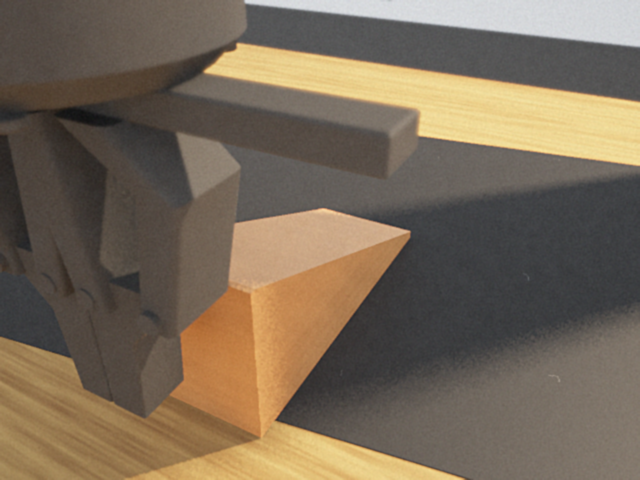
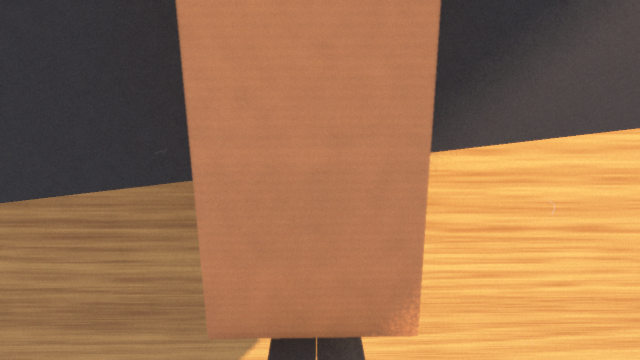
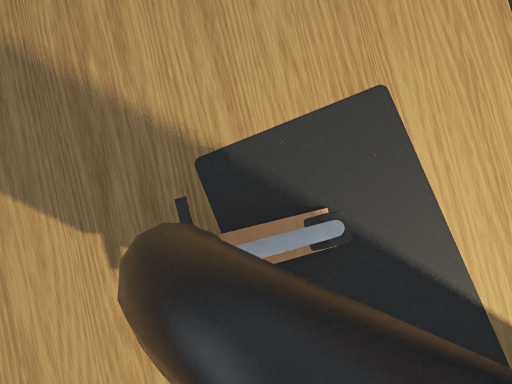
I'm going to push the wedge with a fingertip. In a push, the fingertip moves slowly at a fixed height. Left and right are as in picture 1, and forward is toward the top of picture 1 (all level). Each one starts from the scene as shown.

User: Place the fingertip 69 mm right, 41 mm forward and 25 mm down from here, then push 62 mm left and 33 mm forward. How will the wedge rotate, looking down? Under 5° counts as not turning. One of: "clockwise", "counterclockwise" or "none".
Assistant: counterclockwise

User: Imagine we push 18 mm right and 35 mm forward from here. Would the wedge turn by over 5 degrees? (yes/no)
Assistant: no

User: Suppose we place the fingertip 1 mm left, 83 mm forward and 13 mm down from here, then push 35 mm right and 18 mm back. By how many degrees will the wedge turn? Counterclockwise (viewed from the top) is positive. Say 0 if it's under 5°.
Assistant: -23

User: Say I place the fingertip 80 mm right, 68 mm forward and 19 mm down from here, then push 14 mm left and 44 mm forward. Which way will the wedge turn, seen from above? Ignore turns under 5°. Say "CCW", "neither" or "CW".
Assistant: CCW

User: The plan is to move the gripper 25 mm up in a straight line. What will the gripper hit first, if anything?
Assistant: Nothing

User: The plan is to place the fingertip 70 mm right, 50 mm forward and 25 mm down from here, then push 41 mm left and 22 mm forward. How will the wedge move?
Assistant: It slides, and turns counterclockwise by about 40° (seen from above).
